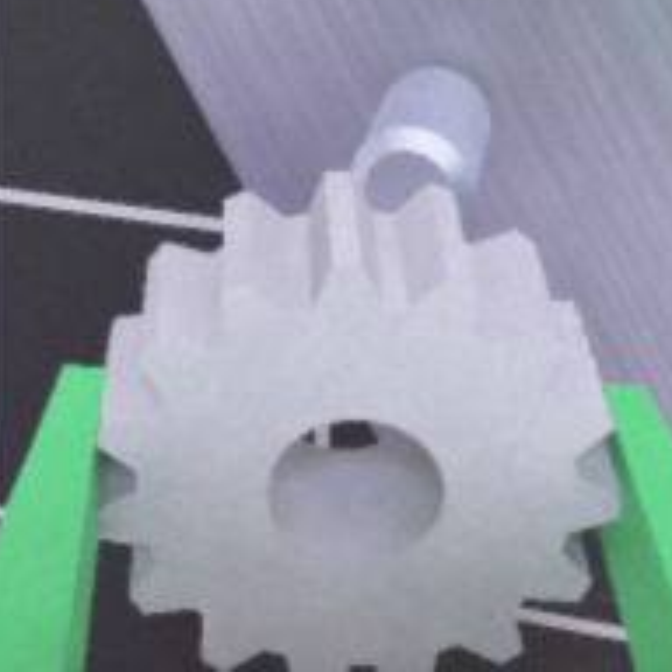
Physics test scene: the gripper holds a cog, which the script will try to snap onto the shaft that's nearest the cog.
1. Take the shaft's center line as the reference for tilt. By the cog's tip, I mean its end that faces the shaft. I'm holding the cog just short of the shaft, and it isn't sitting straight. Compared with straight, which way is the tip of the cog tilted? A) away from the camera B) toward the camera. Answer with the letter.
B

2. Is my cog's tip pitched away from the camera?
No.

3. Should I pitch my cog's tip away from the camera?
Yes.

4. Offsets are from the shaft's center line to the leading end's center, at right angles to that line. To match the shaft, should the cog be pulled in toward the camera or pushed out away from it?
Pulled in

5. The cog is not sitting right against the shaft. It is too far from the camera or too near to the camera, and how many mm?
Too far from the camera, by 0.7 mm.

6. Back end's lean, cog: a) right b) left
a

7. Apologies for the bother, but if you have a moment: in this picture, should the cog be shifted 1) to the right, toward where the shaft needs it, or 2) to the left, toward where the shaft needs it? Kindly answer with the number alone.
2

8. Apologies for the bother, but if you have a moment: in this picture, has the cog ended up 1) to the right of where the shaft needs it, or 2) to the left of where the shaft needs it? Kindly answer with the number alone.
1
